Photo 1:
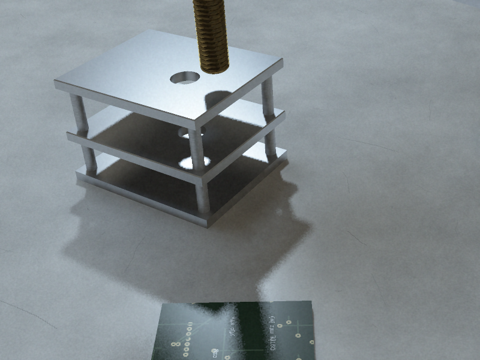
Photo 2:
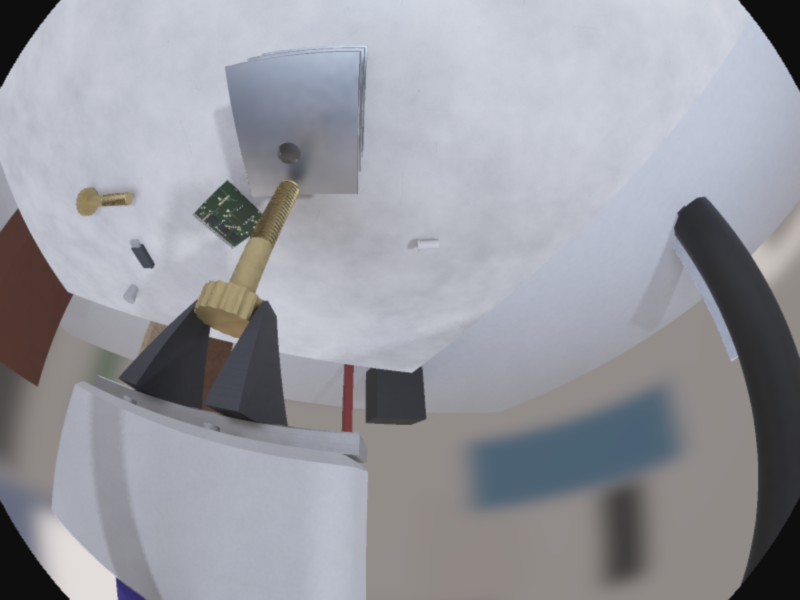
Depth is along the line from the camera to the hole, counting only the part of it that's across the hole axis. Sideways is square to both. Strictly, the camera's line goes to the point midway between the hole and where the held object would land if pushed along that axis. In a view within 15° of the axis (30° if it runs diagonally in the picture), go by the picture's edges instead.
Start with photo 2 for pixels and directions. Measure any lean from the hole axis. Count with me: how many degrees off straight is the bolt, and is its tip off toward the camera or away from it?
8 degrees, toward the camera.
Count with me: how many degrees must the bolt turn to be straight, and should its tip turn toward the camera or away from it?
8 degrees, away from the camera.
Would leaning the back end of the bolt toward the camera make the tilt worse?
No
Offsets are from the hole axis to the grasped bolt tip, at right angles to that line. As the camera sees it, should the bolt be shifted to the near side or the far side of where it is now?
the near side
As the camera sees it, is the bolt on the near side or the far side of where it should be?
the far side
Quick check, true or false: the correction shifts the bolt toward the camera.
True
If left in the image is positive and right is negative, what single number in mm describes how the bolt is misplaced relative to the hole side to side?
-9.2 mm
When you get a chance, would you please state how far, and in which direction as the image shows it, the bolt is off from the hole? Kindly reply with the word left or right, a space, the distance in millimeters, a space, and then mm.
right 9.2 mm
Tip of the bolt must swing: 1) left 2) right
1
